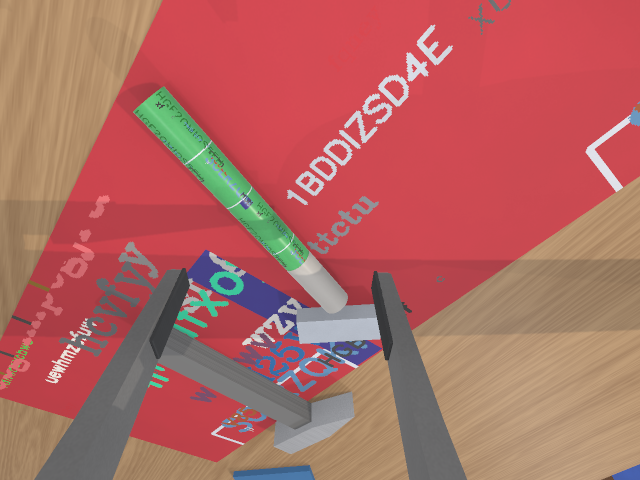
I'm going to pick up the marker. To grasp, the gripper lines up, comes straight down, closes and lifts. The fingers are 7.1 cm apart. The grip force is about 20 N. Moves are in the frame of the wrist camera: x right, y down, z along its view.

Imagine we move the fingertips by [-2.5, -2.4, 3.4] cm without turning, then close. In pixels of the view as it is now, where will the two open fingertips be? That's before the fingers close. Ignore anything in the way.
[162, 219] and [309, 222]

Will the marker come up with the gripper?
No.

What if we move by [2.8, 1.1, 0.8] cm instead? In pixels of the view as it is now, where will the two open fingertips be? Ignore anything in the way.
[264, 301] and [437, 303]

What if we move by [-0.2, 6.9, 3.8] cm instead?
[212, 409] and [356, 409]

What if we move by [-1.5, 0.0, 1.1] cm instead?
[161, 273] and [332, 276]
